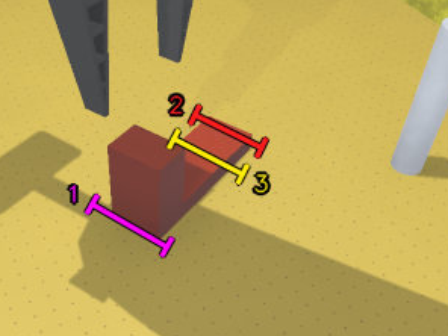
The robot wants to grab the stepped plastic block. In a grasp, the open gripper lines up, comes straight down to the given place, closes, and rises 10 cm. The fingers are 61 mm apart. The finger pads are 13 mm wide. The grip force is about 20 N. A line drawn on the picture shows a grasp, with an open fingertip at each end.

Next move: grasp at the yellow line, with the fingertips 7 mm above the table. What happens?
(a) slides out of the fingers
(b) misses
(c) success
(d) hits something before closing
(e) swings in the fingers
c
